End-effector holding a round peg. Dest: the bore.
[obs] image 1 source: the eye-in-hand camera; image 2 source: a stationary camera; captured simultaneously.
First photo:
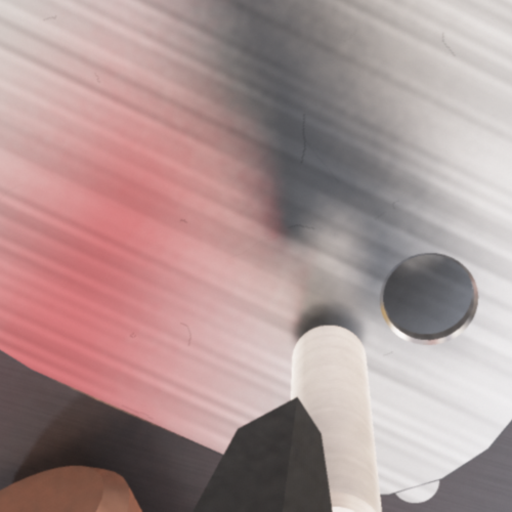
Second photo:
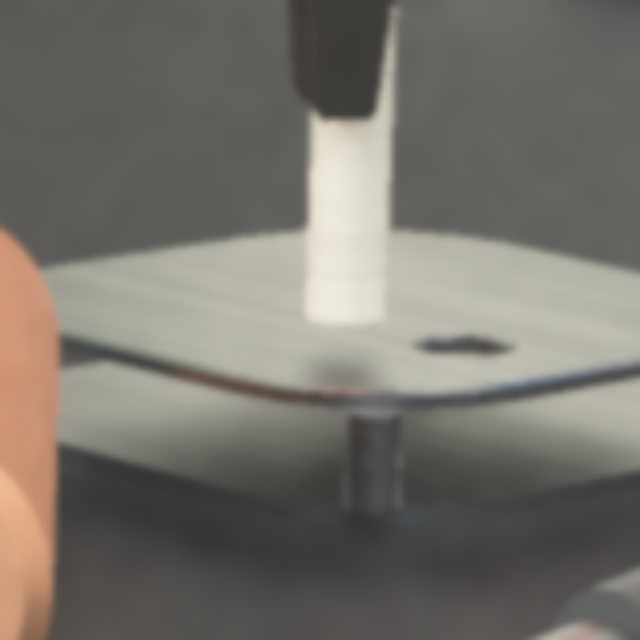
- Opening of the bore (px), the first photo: (429, 299)
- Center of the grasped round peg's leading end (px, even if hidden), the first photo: (329, 356)
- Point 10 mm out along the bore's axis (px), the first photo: (440, 342)
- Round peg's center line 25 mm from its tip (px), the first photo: (333, 500)
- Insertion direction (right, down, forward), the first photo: [0.00, -0.24, 0.97]
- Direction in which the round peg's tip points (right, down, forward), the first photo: [0.00, -0.24, 0.97]
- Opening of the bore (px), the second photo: (464, 345)
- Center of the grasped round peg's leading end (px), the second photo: (344, 324)
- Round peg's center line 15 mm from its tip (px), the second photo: (350, 165)
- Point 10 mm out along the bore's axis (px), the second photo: (468, 240)
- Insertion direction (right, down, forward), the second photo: [-0.06, 0.99, 0.12]
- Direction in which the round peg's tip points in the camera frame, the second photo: [-0.06, 0.99, 0.12]
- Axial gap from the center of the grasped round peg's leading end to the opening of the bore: 2.1 mm
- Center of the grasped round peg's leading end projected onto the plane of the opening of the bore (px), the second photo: (344, 346)
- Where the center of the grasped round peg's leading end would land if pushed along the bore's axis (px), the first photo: (328, 347)

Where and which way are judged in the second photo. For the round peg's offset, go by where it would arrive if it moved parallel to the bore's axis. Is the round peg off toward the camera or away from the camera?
toward the camera

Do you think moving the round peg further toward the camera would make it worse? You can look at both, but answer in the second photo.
Yes

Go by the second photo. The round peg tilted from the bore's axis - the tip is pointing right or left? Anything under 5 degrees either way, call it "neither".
neither

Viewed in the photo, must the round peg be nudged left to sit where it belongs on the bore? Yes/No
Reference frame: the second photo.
No

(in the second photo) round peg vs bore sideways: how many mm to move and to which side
11.1 mm, right

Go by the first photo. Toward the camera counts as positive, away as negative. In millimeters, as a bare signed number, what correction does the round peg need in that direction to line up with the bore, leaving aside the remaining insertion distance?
3.7

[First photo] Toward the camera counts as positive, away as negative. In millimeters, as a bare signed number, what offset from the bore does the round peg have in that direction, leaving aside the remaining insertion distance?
-3.7

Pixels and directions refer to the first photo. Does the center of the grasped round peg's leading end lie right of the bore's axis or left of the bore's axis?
Left
